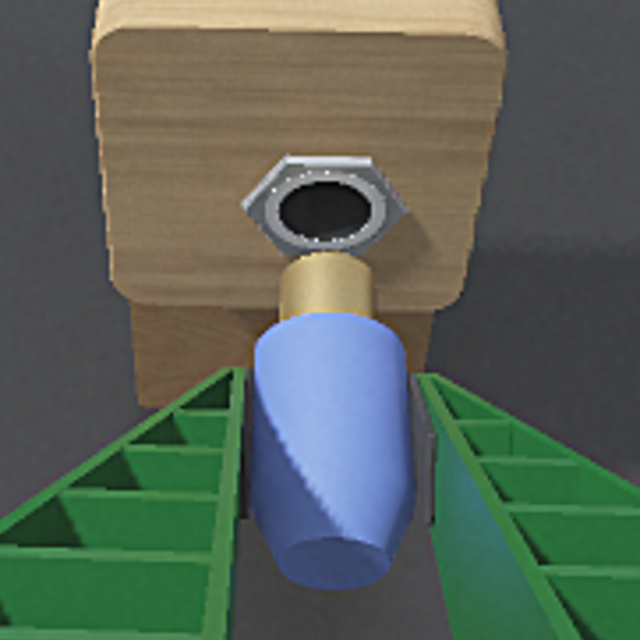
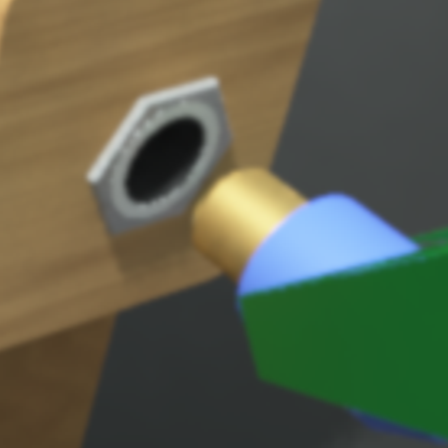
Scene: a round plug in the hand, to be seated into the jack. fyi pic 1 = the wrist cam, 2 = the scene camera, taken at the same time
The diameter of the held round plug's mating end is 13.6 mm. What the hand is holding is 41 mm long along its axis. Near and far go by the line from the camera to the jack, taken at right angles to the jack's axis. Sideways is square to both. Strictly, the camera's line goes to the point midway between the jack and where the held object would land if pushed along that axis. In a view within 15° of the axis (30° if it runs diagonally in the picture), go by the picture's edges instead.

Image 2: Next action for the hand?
It's lined up and straight, so guide it straight in.
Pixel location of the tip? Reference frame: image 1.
[327, 270]
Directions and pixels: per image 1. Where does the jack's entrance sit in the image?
[325, 211]
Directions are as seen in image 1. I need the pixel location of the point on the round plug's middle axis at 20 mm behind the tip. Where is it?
[330, 397]
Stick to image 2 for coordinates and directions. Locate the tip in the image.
[222, 203]
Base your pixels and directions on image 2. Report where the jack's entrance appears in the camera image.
[165, 160]
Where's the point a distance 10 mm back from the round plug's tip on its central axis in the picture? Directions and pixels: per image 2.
[277, 246]
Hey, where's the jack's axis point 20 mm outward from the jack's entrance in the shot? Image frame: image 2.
[273, 243]
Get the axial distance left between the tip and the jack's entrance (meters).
0.0106
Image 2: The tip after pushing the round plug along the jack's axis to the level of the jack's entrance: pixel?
[165, 160]
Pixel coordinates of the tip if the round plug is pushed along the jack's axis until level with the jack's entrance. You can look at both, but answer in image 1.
[325, 211]
